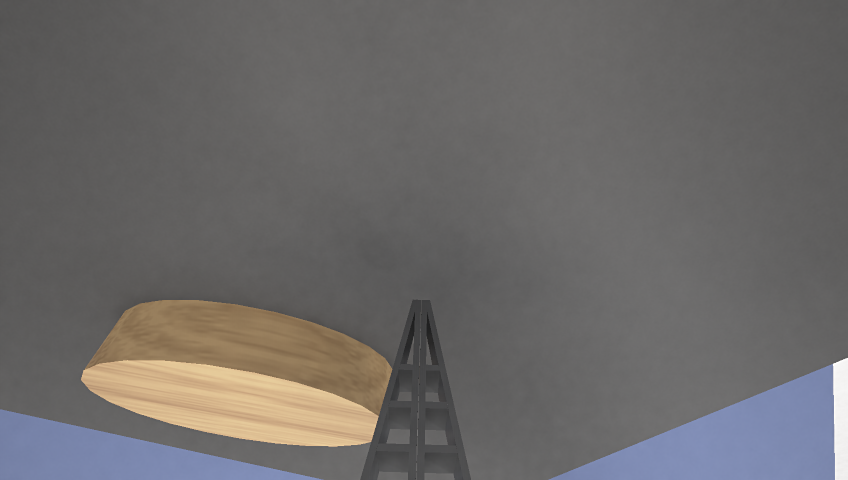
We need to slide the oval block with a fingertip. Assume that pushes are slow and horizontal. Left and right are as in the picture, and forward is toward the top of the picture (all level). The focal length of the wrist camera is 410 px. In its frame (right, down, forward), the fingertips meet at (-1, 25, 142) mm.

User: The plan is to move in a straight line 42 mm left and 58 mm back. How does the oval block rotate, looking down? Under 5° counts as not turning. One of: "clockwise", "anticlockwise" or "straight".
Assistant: clockwise

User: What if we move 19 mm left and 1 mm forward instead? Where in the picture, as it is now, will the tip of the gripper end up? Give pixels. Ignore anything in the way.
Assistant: (365, 309)

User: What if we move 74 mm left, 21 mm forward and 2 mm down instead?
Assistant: (187, 260)
